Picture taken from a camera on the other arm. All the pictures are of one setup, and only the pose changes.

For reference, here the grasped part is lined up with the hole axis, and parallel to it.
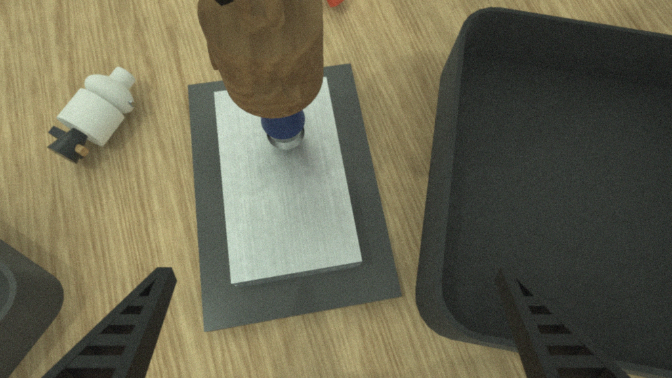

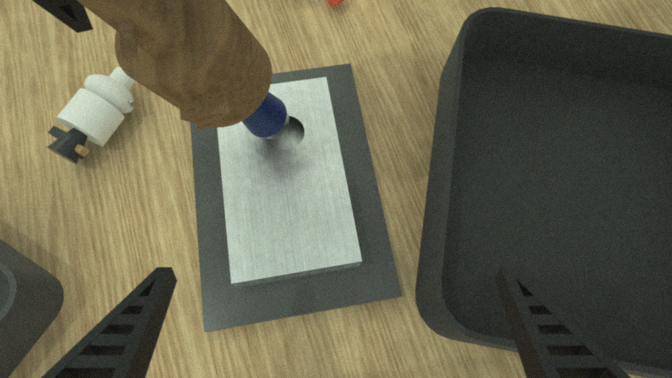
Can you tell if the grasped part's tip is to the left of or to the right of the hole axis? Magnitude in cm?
0.47 cm left
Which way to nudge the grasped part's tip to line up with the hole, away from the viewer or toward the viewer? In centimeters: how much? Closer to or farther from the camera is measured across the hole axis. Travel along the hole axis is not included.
0.30 cm toward
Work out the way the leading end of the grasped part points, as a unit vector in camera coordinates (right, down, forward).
[0.27, 0.22, 0.94]
